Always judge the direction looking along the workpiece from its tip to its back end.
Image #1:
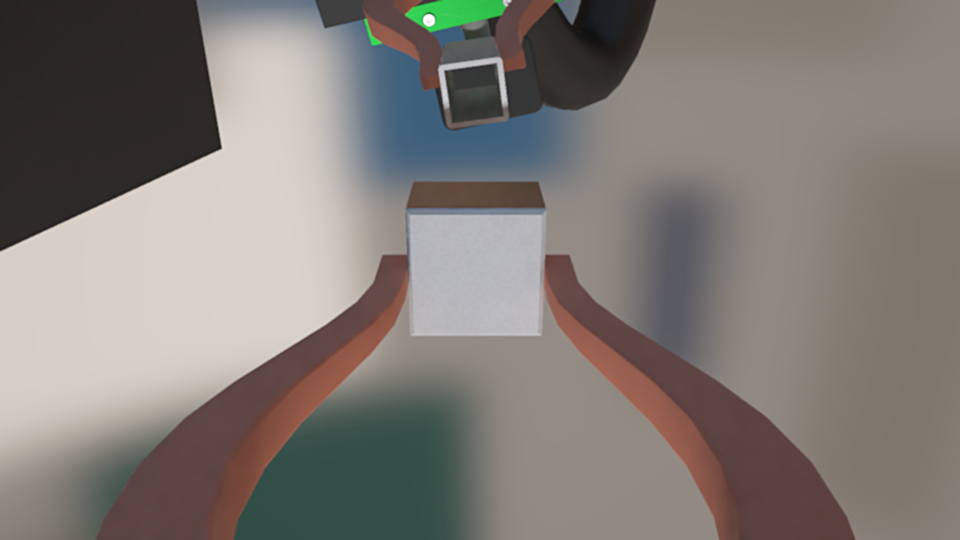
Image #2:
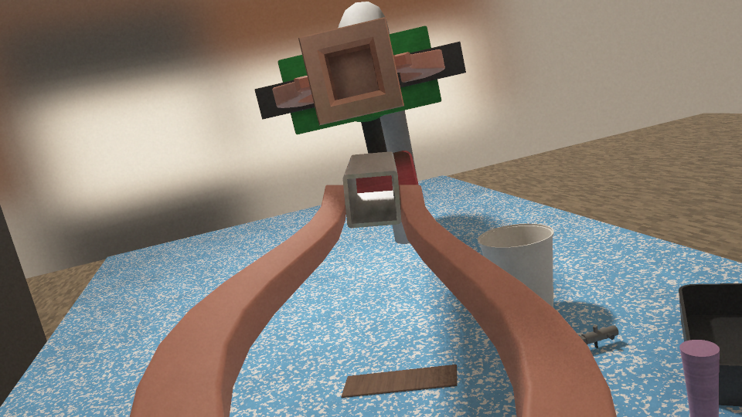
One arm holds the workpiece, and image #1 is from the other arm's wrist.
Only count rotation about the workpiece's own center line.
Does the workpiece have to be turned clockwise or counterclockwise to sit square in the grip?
counterclockwise
